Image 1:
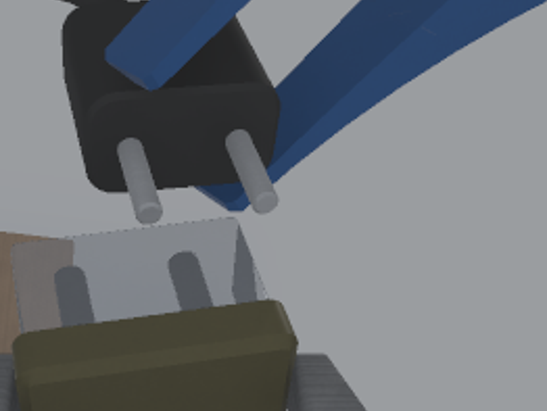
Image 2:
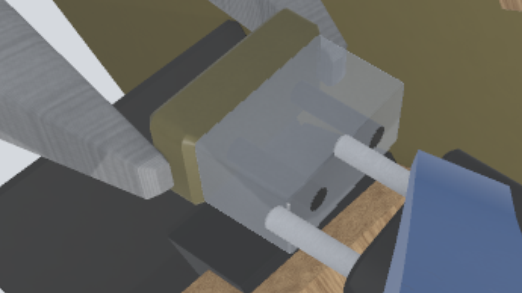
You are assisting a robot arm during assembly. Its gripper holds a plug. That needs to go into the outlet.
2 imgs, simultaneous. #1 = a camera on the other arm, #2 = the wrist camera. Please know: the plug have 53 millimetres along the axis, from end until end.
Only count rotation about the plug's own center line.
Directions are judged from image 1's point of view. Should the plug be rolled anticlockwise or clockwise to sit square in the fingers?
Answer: anticlockwise
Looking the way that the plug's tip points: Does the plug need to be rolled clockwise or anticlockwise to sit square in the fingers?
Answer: clockwise
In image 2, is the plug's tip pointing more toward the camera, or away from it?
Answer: away
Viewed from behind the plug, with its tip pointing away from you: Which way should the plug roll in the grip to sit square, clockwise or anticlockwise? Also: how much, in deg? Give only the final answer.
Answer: clockwise, 32 degrees
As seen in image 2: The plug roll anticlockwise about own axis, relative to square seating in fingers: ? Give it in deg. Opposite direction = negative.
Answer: 32
